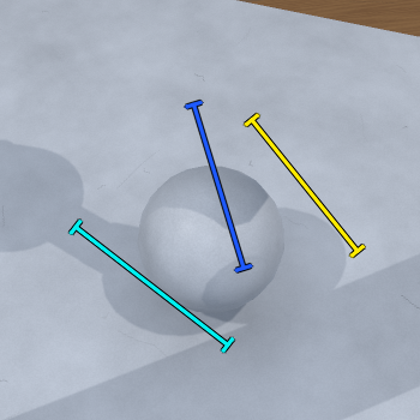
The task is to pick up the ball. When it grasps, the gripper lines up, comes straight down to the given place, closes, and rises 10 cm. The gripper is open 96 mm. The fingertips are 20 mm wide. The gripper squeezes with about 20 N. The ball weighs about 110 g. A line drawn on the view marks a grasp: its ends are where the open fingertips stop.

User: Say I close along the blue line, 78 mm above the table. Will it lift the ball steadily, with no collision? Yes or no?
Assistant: No
